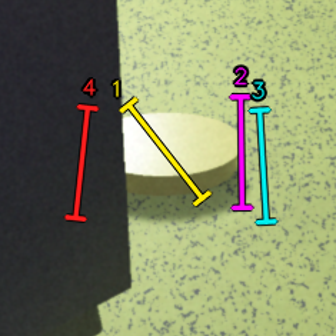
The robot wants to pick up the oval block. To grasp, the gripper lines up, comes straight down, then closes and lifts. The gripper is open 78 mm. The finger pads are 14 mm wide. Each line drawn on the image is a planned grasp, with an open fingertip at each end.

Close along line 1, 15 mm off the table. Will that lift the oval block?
Yes.
